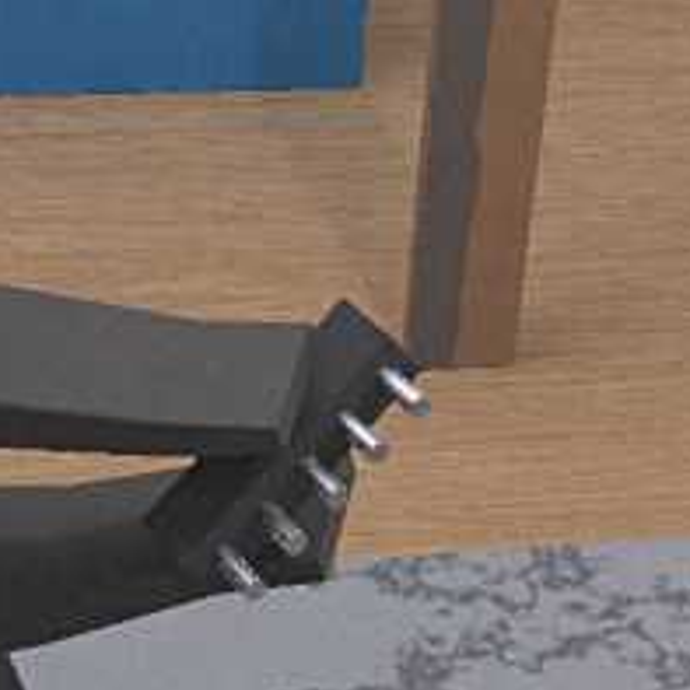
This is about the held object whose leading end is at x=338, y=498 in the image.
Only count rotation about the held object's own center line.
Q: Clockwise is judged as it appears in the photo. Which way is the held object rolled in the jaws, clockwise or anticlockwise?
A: anticlockwise
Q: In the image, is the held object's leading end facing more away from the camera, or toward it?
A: toward
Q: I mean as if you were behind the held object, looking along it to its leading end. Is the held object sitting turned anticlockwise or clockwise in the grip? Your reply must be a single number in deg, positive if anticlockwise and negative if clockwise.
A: -24
